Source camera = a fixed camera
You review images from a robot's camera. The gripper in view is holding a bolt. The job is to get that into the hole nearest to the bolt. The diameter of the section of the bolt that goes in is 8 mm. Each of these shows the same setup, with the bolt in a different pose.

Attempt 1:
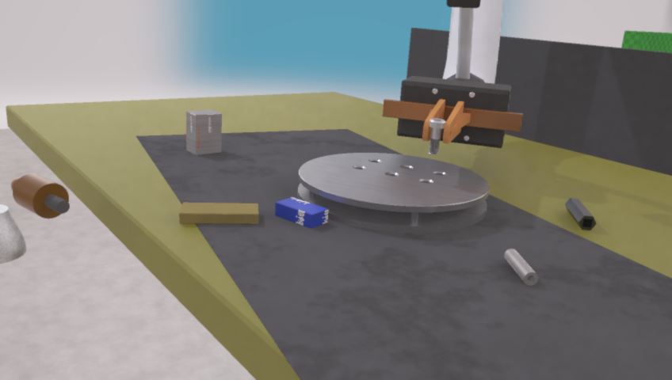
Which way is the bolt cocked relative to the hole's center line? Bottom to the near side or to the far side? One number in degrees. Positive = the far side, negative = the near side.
+3.3
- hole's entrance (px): [426, 181]
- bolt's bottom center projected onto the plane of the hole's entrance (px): [430, 181]
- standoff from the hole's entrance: 23 mm

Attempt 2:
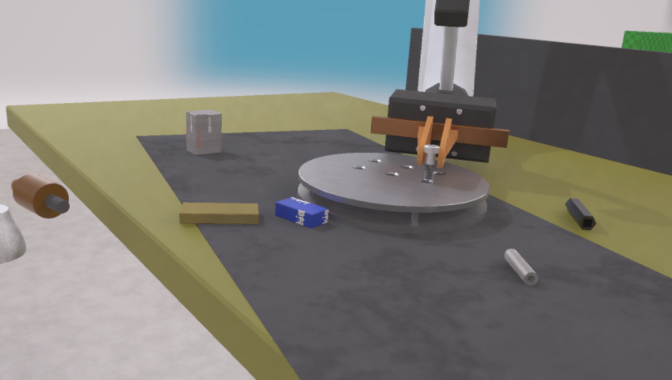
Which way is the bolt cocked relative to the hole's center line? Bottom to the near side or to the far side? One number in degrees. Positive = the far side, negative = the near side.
-3.8
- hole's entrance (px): [426, 181]
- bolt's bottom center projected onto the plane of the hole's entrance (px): [428, 181]
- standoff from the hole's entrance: 2 mm

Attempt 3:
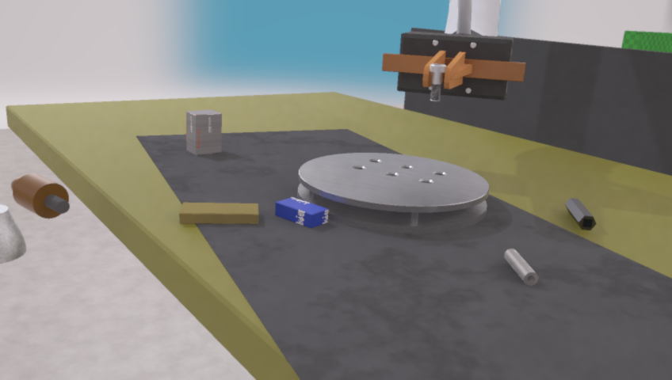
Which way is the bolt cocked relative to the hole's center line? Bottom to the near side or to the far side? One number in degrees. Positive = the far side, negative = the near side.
+0.5
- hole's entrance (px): [426, 181]
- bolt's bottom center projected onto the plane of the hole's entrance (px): [426, 181]
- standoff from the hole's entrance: 66 mm
